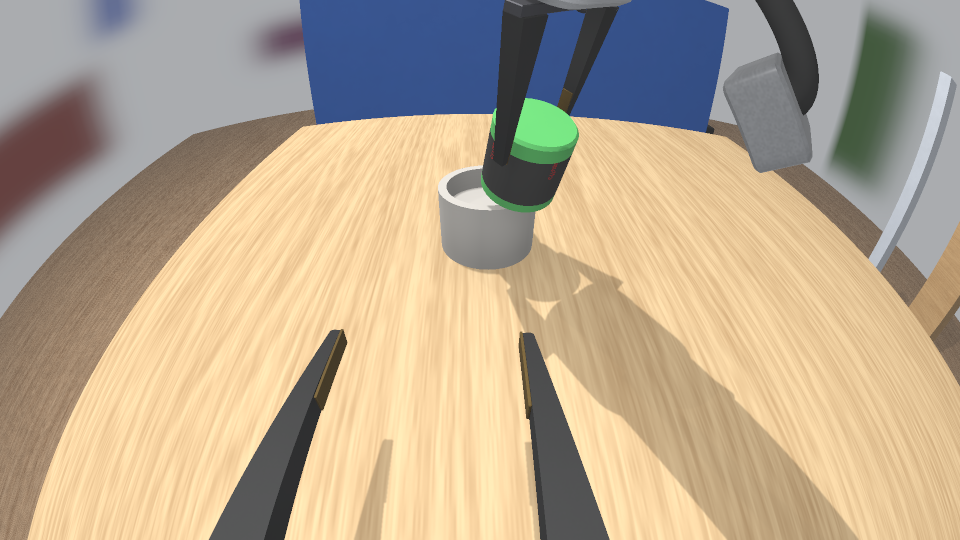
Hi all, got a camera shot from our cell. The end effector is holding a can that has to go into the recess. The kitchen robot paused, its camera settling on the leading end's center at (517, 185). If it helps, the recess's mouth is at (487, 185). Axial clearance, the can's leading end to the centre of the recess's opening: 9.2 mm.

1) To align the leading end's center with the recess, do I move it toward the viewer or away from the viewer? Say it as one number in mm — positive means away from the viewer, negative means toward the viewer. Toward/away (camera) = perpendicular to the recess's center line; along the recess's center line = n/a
16.6
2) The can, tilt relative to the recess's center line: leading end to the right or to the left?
Left
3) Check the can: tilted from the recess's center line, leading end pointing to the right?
No
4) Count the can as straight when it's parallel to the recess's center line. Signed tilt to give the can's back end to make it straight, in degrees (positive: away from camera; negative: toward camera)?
+19°
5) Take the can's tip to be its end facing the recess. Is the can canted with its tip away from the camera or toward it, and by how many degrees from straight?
Tip away from the camera, 19°
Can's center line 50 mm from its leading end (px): (533, 132)
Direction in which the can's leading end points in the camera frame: [-0.13, 0.51, 0.85]
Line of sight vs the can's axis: 46 degrees
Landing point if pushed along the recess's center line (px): (517, 196)
